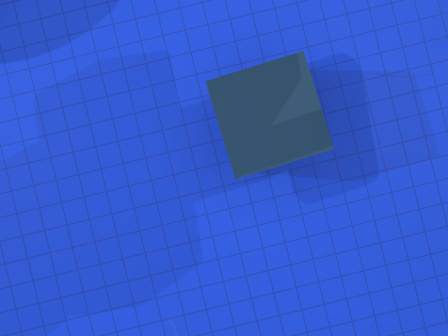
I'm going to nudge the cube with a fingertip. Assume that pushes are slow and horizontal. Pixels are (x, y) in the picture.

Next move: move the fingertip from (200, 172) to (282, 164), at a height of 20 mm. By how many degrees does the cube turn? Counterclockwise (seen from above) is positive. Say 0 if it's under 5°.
43
